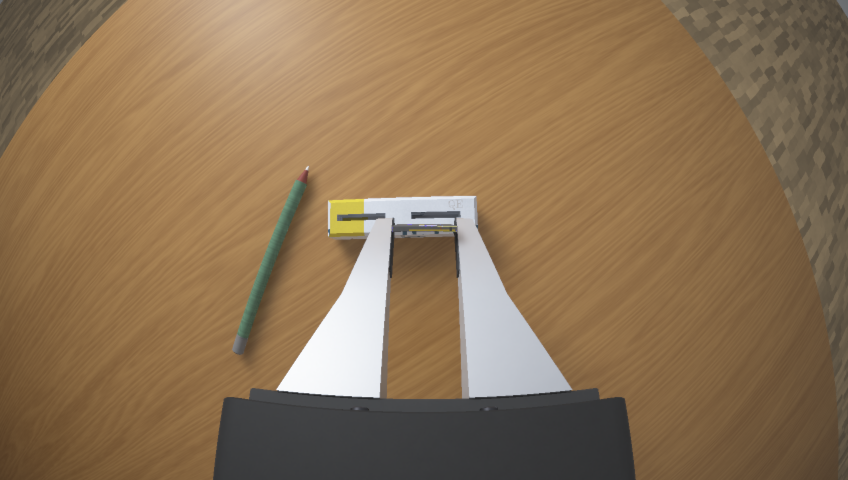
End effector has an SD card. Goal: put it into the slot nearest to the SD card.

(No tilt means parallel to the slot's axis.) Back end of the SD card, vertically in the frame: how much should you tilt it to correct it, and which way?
8.1°, up

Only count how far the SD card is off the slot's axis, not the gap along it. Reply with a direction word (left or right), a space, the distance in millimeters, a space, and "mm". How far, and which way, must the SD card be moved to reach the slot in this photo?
right 6 mm

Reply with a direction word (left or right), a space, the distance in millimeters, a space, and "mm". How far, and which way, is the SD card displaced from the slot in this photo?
left 6 mm

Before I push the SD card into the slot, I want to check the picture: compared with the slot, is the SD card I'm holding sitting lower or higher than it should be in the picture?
lower

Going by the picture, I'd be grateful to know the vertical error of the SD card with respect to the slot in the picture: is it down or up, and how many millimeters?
Down, 8 mm

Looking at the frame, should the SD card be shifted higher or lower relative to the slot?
Higher
